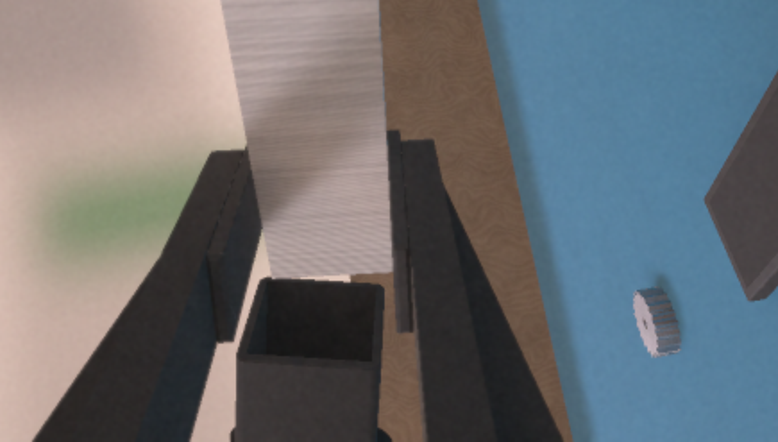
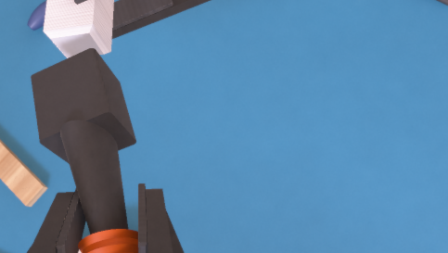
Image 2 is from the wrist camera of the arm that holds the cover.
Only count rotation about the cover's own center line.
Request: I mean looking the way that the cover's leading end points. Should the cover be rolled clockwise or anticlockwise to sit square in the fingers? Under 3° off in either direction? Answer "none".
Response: clockwise
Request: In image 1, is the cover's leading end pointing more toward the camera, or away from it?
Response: toward
